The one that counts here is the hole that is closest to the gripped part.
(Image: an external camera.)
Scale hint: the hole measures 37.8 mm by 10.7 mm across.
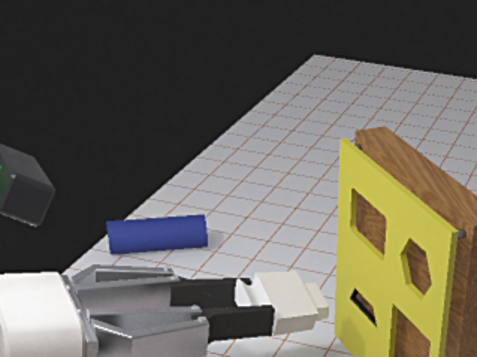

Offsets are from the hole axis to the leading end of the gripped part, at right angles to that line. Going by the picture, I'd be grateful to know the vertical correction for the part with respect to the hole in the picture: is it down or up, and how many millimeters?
Down, 10.9 mm
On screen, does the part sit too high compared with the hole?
Yes
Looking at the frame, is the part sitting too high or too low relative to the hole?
Too high
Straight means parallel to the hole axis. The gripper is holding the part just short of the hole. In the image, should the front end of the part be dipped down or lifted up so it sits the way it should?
up
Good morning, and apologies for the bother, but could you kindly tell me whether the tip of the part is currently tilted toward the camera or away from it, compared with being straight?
Away
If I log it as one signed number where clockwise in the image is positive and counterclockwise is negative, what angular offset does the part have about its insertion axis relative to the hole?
14.4°
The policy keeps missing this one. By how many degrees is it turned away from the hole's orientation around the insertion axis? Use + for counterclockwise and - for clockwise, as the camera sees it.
-14.4°
